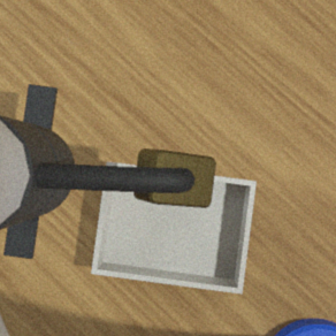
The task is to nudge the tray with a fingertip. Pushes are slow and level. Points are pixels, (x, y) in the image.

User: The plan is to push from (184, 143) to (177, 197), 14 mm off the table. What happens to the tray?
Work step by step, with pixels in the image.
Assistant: In the image, it goes mostly down.
The center of mass is at (174, 224).
The push's line passes through the center of mass.
Pushing down, through the center of mass, slides it with almost no turn.
Answer: It slides along with almost no turn.
